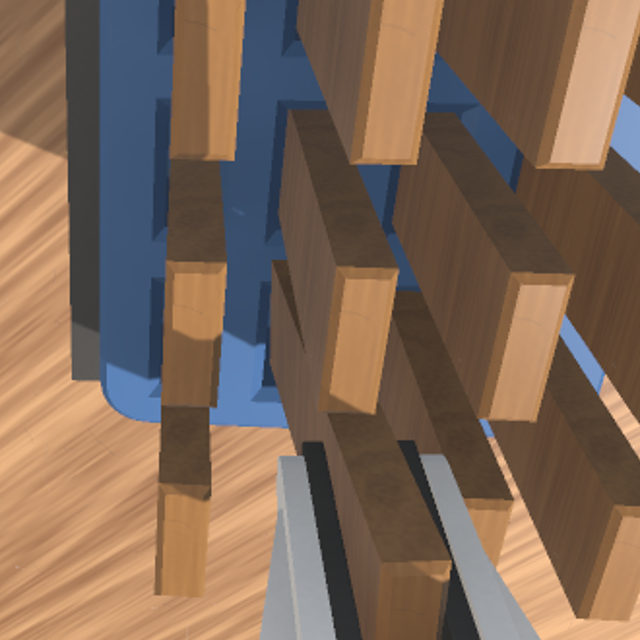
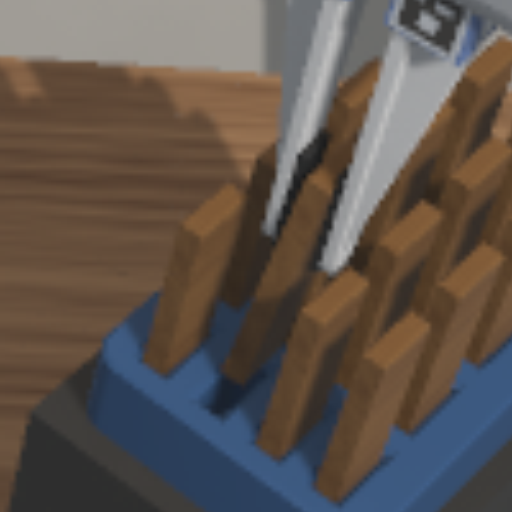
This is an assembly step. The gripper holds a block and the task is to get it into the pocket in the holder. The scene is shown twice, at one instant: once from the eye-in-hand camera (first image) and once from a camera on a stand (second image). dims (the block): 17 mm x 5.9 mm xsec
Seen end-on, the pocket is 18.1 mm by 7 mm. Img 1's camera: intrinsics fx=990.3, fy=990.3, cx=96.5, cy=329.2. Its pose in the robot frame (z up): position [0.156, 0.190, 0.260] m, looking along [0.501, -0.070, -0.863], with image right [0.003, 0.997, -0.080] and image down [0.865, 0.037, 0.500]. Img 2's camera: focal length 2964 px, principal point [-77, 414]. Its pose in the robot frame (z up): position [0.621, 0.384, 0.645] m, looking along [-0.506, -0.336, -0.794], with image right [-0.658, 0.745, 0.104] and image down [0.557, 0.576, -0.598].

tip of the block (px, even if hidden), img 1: [289, 309]
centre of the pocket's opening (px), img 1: [290, 344]
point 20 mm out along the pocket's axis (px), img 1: [303, 420]
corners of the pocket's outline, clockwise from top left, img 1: [272, 292], [319, 293], [307, 394], [262, 392]
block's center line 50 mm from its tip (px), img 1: [365, 518]
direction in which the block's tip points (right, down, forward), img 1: [0.02, -0.45, 0.89]
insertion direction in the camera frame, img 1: [0.08, -0.50, 0.86]
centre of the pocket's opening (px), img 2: [234, 382]
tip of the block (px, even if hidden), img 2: [251, 360]
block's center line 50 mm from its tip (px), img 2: [315, 217]
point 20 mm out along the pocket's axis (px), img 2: [251, 327]
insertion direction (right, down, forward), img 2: [-0.10, 0.60, 0.79]
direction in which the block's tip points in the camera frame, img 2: [-0.19, 0.59, 0.78]
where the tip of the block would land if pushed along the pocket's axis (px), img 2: [249, 363]
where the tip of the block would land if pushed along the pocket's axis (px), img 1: [289, 305]

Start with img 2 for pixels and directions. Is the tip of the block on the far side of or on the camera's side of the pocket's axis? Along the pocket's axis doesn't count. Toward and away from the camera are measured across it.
far side

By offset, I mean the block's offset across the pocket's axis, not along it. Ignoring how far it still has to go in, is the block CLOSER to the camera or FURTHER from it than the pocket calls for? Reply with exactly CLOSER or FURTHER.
FURTHER

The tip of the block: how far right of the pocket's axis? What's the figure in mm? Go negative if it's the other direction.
2.1

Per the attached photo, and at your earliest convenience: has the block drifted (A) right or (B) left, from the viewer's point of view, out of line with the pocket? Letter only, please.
A

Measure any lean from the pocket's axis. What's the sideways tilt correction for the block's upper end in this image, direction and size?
Left, 5°

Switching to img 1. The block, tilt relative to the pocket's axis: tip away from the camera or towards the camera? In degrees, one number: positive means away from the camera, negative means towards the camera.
2

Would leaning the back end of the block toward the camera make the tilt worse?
Yes
